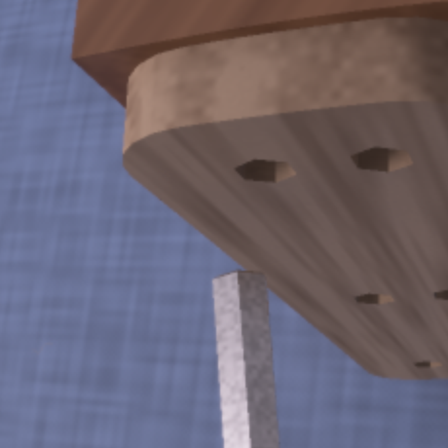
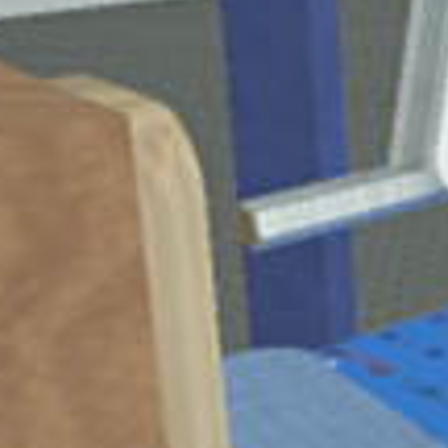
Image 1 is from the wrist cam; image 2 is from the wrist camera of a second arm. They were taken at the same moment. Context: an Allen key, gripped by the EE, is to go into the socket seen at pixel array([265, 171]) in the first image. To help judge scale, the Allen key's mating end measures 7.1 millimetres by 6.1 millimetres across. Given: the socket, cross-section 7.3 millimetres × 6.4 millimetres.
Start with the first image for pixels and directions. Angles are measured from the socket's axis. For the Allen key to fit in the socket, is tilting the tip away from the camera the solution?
No
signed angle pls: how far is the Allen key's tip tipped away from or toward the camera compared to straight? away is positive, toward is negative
+3°
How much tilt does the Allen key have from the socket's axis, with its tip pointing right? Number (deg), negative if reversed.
-6
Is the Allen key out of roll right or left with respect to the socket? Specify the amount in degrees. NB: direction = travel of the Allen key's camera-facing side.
15° right
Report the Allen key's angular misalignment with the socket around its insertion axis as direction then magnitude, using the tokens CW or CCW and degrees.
CW 15
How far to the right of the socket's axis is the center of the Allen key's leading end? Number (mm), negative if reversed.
-2.7
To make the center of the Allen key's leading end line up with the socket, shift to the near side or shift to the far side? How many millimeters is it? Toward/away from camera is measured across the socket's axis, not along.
6.6 mm to the near side
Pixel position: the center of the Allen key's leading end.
(239, 278)
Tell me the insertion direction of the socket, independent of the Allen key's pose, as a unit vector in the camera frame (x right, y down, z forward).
[0.02, -0.99, 0.11]
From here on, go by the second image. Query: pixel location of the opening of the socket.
(152, 197)
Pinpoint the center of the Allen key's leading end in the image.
(245, 227)
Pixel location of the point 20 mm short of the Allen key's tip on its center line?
(357, 198)
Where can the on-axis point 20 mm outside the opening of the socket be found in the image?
(281, 173)
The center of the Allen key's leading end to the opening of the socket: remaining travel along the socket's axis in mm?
11.0 mm
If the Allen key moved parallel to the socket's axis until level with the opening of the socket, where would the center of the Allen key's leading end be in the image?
(172, 242)
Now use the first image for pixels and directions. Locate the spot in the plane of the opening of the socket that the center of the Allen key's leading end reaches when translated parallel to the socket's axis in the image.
(242, 191)
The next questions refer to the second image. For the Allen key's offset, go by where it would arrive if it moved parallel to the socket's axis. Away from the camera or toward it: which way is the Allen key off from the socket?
toward
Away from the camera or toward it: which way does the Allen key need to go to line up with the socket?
away
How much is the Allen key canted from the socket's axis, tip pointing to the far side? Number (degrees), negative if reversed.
-6
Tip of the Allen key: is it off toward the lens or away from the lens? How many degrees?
Toward the lens, 6°
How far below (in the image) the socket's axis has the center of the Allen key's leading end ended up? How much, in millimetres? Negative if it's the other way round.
6.5
